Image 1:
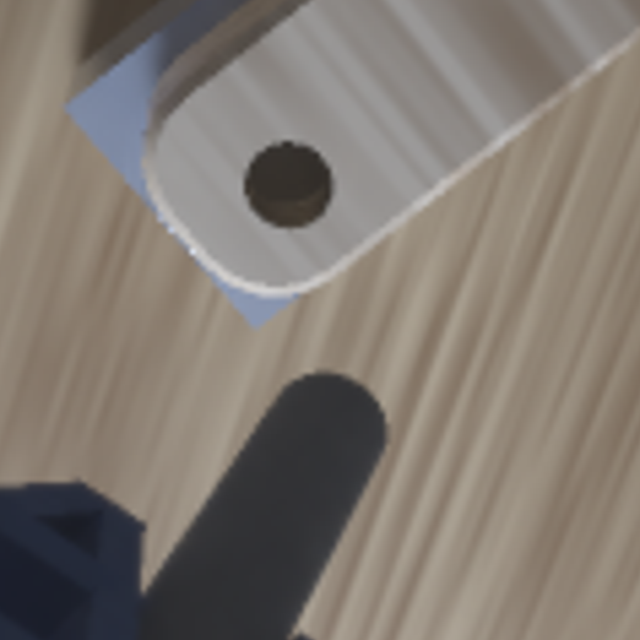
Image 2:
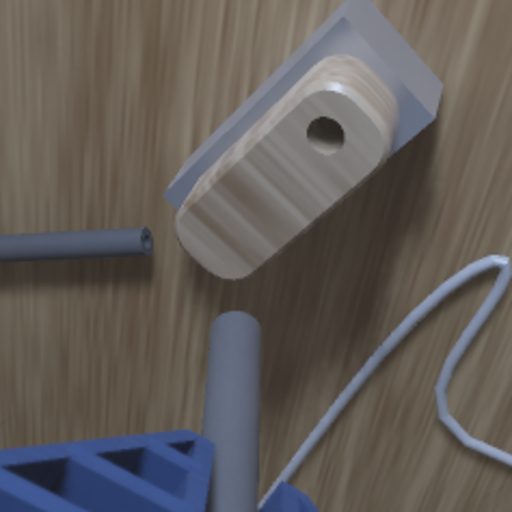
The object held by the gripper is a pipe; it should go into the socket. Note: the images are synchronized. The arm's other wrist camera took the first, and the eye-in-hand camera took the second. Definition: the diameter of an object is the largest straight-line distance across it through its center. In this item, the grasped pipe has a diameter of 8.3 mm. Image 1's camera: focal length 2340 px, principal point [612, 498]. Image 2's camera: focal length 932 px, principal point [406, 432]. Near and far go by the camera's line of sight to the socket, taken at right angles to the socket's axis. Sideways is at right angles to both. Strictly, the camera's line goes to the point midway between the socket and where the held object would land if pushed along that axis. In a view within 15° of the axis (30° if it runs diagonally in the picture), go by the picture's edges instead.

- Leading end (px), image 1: [327, 429]
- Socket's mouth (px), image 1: [289, 185]
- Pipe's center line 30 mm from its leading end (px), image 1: [227, 599]
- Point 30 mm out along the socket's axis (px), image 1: [299, 265]
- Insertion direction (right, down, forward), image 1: [-0.16, -0.35, 0.92]
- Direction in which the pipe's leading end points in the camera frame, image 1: [0.08, -0.35, 0.93]
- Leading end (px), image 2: [236, 332]
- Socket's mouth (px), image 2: [325, 135]
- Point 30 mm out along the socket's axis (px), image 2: [297, 199]
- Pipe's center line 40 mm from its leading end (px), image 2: [226, 502]
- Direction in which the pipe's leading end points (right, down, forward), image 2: [-0.11, -0.65, 0.75]
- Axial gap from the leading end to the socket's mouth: 75.1 mm
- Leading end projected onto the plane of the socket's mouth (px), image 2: [323, 138]
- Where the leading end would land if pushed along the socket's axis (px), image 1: [294, 180]
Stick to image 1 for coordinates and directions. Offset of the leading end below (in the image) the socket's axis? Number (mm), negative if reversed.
-0.5
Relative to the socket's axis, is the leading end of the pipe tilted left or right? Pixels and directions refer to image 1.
Right
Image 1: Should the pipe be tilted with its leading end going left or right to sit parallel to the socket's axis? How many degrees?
Left, 13.4 degrees
